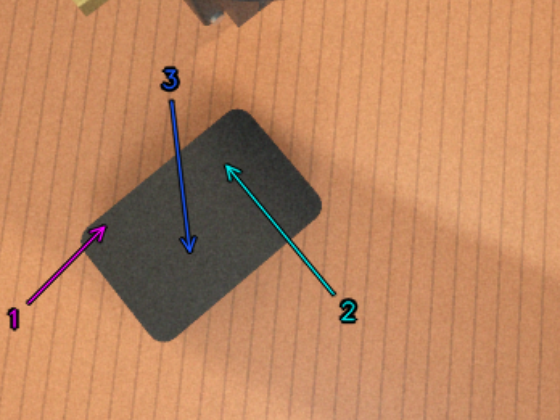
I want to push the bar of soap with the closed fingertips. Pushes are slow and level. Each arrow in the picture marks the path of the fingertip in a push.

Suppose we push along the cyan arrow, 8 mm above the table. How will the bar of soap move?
It slides, and turns counterclockwise by about 40° (seen from above).
